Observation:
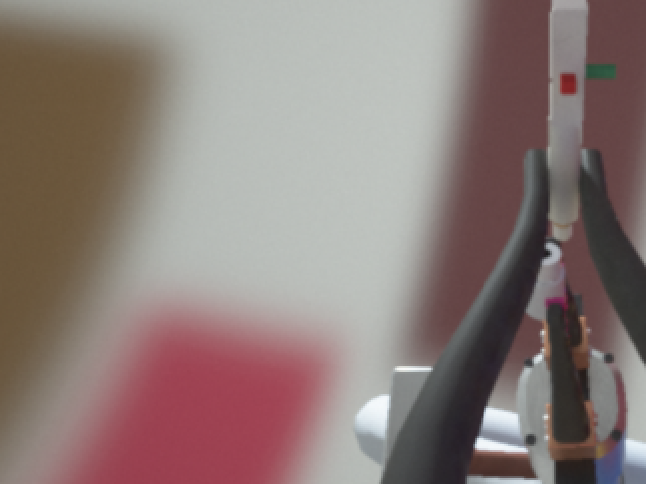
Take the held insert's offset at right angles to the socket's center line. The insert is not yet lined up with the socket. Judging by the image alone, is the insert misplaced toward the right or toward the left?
Toward the right
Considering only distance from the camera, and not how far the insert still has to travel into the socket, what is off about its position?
It is too close to the camera
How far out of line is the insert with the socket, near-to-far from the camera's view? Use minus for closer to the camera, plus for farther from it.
-29 mm
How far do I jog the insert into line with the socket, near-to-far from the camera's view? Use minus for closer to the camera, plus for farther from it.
+29 mm
